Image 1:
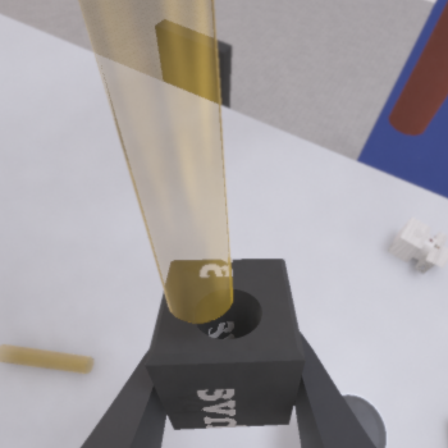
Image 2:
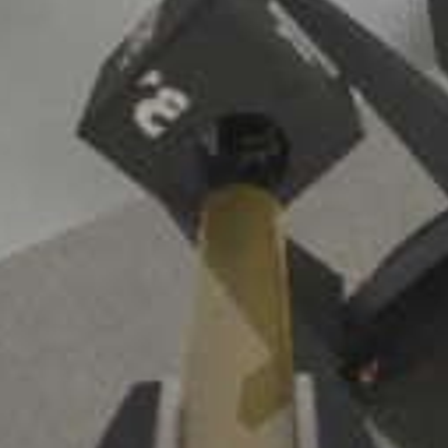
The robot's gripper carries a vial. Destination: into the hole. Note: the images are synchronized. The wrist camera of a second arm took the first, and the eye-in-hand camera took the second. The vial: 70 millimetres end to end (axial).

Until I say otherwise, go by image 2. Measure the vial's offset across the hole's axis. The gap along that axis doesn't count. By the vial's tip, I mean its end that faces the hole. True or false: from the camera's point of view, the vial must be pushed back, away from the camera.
False
